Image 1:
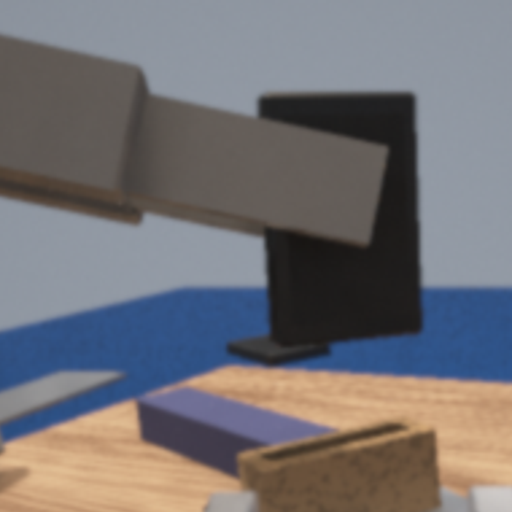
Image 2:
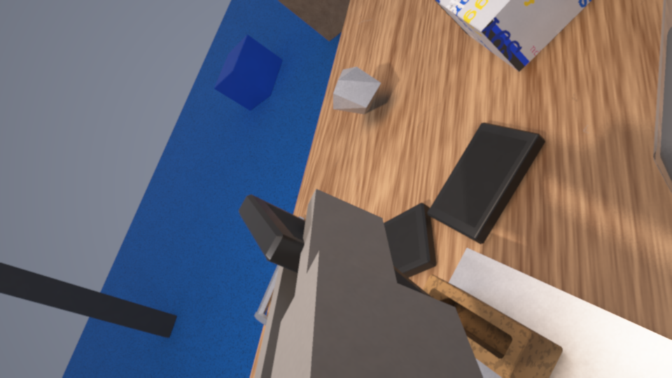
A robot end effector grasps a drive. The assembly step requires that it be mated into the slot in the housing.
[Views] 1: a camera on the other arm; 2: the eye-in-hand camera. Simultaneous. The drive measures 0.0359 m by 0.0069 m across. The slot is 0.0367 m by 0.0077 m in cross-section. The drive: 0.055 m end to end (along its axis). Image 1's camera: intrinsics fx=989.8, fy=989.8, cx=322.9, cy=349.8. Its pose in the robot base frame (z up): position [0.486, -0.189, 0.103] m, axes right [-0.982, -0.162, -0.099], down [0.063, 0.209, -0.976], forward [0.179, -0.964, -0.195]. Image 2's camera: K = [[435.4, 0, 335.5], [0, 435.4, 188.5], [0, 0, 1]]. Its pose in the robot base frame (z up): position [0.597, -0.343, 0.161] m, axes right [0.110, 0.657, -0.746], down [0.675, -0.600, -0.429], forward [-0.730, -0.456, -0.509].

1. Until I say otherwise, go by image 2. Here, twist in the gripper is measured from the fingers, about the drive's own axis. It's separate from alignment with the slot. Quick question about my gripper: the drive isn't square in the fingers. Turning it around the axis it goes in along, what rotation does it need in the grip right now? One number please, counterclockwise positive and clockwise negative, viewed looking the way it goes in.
-15°
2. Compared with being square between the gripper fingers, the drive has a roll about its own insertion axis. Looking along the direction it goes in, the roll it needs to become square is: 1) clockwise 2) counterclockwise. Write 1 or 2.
1
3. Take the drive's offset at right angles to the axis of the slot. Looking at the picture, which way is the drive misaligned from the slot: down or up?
Up
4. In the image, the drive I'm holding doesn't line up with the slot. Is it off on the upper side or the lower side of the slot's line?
upper
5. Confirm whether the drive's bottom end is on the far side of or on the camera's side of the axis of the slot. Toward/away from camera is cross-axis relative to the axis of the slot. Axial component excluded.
far side
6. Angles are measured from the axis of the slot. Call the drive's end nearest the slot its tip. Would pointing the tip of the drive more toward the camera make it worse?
Yes
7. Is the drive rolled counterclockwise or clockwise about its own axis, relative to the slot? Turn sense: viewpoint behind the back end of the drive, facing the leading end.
clockwise
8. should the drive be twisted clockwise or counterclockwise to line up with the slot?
counterclockwise
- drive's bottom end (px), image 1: [347, 340]
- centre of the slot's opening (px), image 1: [337, 441]
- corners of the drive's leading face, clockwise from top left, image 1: [274, 345], [409, 332], [418, 334], [281, 348]
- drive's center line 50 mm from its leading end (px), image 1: [338, 117]
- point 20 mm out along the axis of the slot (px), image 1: [328, 357]
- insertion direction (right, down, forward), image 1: [0.10, 0.98, 0.20]
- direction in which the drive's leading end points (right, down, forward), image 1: [0.05, 0.99, 0.15]
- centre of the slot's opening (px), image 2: [463, 319]
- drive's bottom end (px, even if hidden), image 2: [408, 290]
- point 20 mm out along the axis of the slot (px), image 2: [424, 301]
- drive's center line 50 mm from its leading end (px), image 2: [272, 229]
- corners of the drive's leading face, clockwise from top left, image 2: [385, 262], [444, 310], [435, 326], [379, 274]
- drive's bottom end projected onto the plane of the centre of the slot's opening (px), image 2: [453, 311]
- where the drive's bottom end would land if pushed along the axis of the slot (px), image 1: [357, 436]
